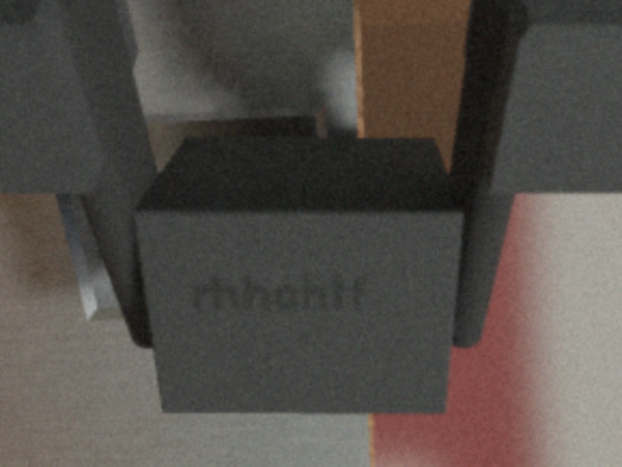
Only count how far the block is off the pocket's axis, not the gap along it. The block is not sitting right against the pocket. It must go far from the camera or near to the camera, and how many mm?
Far from the camera, by 8 mm.
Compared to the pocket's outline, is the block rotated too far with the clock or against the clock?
with
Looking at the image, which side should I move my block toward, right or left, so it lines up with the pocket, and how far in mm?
Left, 19 mm
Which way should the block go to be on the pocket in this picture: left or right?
left
